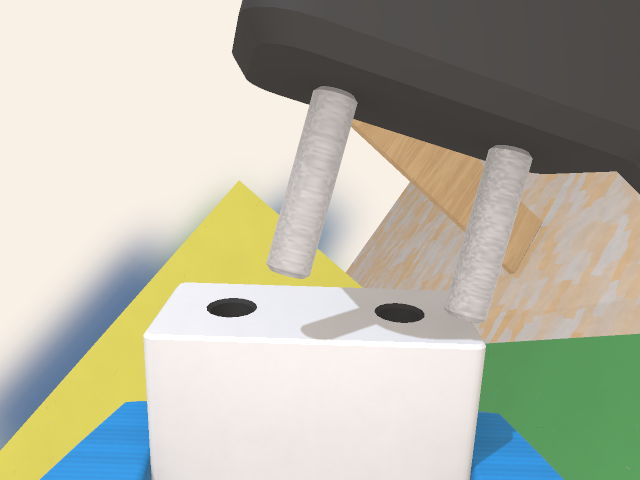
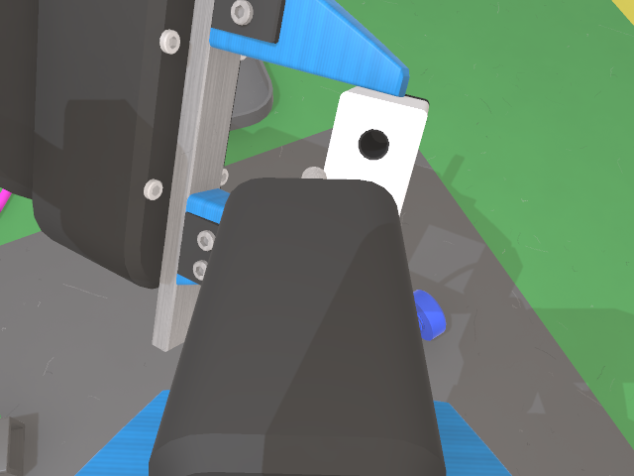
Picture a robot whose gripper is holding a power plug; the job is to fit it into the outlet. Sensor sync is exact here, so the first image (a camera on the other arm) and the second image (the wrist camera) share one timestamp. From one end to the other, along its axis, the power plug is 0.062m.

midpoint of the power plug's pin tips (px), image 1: (378, 296)
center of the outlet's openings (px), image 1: (315, 309)
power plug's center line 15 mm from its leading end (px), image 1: (419, 150)
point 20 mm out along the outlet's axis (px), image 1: (321, 131)
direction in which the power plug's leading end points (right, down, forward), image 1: [-0.27, 0.96, 0.04]
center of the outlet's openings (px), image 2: (361, 194)
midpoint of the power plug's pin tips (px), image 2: (313, 221)
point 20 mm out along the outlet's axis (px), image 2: (344, 225)
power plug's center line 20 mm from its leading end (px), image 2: (310, 292)
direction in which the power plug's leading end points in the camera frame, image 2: [0.02, -0.57, 0.82]
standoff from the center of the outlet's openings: 4.5 mm
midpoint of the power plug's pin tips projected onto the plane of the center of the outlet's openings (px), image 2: (318, 215)
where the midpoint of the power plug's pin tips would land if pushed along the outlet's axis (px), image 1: (375, 338)
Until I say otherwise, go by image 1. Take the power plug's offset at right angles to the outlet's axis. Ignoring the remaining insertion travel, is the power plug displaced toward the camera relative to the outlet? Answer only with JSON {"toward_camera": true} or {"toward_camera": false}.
{"toward_camera": true}
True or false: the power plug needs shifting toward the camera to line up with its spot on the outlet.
False
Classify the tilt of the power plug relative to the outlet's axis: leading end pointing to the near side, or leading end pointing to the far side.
near side
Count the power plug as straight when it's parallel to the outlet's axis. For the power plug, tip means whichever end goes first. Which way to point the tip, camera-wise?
Away from the camera.
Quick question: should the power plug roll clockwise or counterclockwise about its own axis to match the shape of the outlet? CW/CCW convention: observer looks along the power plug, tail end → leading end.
clockwise
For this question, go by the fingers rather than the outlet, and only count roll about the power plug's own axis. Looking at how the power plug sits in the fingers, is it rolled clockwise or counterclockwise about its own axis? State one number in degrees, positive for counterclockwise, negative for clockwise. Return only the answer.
2
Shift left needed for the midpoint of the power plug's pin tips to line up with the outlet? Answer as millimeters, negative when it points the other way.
6.5
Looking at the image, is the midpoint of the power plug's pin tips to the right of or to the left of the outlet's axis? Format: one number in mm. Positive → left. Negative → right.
-6.5
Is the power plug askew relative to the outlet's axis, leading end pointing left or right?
left
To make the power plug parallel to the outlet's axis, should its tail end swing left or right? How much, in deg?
left, 13°
